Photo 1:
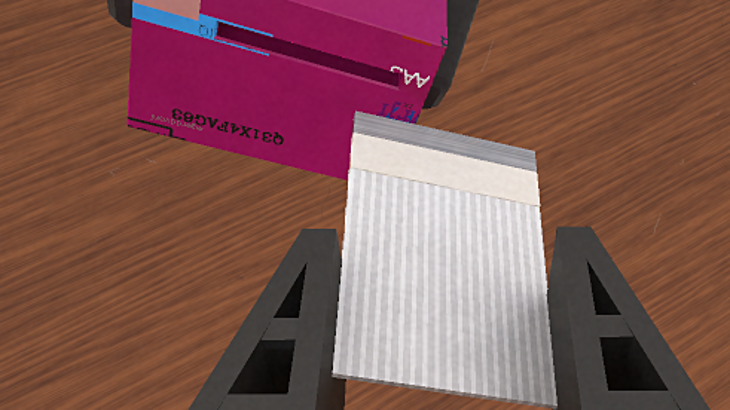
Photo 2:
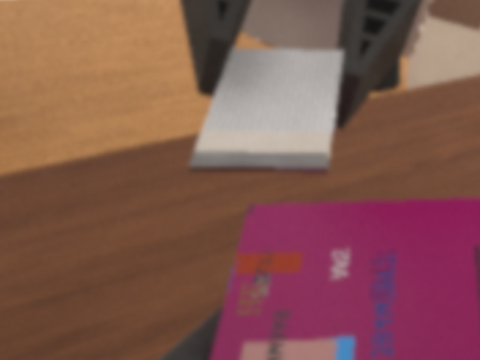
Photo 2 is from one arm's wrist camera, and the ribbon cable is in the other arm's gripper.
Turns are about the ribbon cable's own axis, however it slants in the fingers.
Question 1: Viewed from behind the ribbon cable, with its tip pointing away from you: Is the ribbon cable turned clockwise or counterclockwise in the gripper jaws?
Clockwise
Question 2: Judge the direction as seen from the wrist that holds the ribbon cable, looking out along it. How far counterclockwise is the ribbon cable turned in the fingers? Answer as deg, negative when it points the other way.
-16
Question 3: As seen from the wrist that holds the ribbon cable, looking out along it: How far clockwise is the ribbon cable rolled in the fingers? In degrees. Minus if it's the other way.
+16
